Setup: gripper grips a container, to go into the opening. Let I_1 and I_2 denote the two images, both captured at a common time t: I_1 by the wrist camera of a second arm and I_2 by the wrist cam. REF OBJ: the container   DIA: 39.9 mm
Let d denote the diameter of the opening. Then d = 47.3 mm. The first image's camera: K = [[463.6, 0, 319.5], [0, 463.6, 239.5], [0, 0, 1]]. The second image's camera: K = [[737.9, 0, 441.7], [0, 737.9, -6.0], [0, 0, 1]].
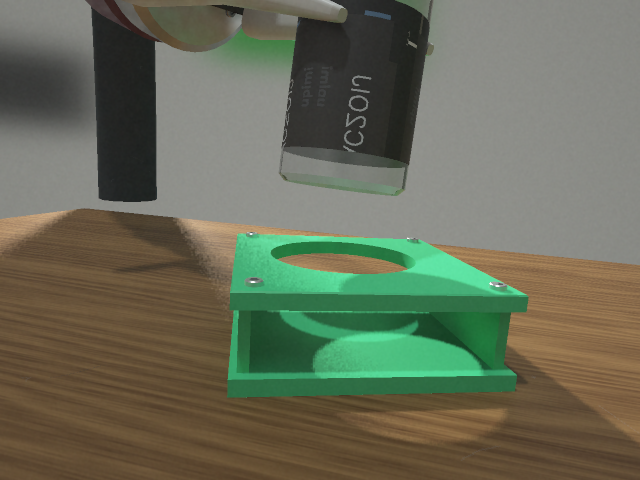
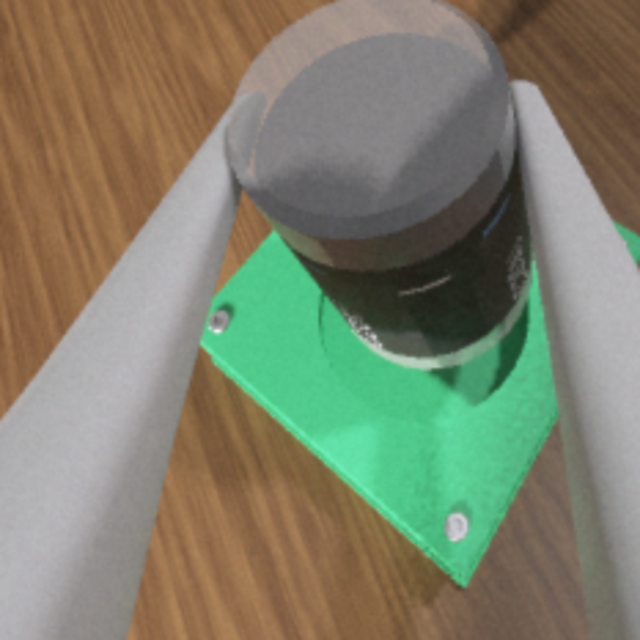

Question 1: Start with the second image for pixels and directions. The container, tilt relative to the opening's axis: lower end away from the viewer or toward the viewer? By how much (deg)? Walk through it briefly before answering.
Lower end at (435, 264)
50 mm back along its center line: (383, 140)
If it were straight, that would be at (423, 133)
The difference has a component of 0.7 px toward the viewer
At about 5.76 px/mm, that's 0.7 / 5.76 = 0.1 mm
Its top leans asin(0.1 / 50) = 0° that way
Final answer: 0 deg

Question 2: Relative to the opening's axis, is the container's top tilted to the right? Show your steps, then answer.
Lower end at (435, 264)
50 mm back along its center line: (383, 140)
If it were straight, that would be at (423, 133)
The difference has a component of 40.6 px to the left
At about 6.64 px/mm, that's 40.6 / 6.64 = 6.1 mm
Its top leans asin(6.1 / 50) = 7° that way, so its lower end points to the right
Final answer: no

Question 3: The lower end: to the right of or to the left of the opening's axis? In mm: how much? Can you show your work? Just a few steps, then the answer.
Lower end at (435, 264), opening at (424, 302)
Gap along the axis ≈ 22.0 mm
Pushed straight in, it lands at (438, 302)
Its miss has a component of 14.1 px to the right
Scale that way ≈ 4.48 px/mm
Offset = 14.1 / 4.48 = 3.1 mm
Final answer: 3.1 mm right

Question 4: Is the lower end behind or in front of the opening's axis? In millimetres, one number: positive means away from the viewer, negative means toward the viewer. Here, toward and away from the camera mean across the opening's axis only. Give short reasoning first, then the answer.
The second image: lower end at (435, 264), opening at (424, 302)
The first image: lower end at (340, 188), opening at (342, 255)
Let g be the gap along the axis, d the offset away from the second image's camera, and s the offset to the right in the second image
s ≈ 3.1 mm
In the second image it looks 6.8 mm out along the axis: 0.33 g + 0.94 d - 0.02 s = 6.8
In the first image it looks 21.0 mm out along the axis: 0.98 g - 0.12 d - 0.17 s = 21.0
Solving: g = 21.9 mm, d = -0.4 mm
Final answer: -0.4

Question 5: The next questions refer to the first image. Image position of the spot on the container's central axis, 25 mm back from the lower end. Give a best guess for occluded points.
(351, 107)

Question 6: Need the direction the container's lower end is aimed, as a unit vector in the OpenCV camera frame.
[-0.14, 0.99, 0.08]

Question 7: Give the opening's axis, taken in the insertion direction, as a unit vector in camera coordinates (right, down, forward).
[-0.06, 0.98, 0.18]

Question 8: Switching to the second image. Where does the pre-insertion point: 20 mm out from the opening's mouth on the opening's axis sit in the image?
(419, 267)

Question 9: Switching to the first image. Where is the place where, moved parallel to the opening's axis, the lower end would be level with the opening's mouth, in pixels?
(335, 256)

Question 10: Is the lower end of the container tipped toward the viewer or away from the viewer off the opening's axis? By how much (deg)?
6 deg toward
